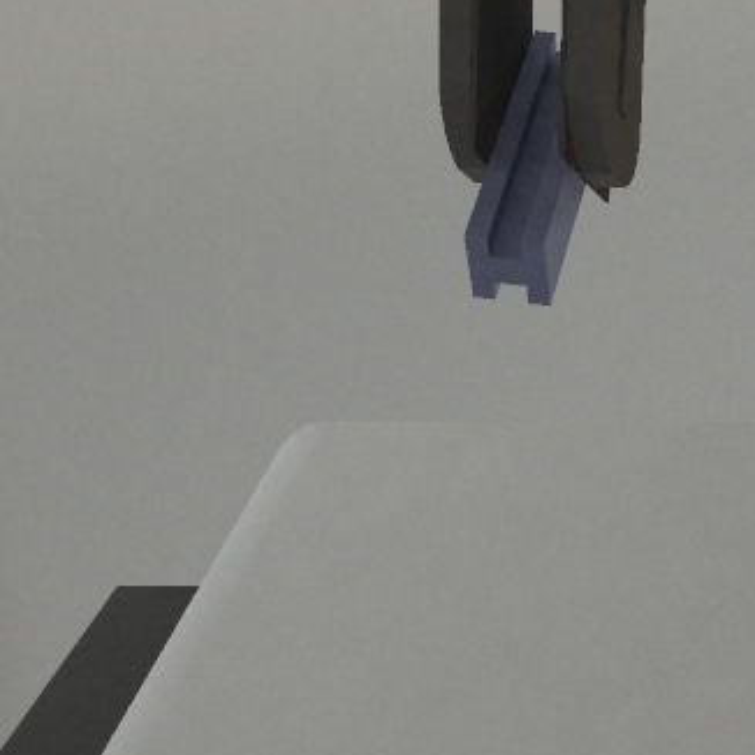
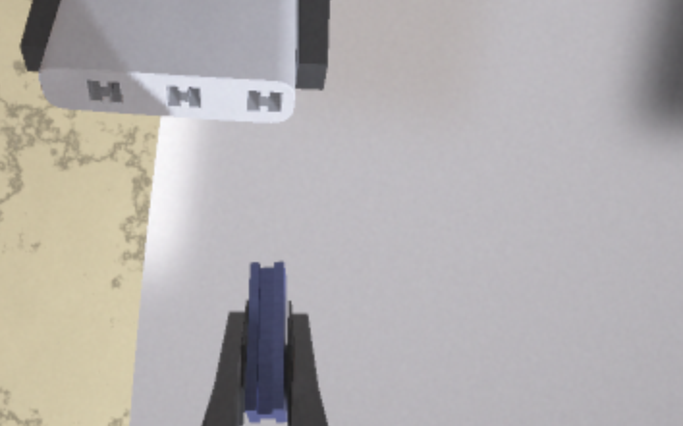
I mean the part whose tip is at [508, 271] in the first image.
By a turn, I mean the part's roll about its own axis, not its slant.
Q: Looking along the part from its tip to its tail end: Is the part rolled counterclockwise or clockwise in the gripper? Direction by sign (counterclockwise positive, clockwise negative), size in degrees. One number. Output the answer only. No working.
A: -7
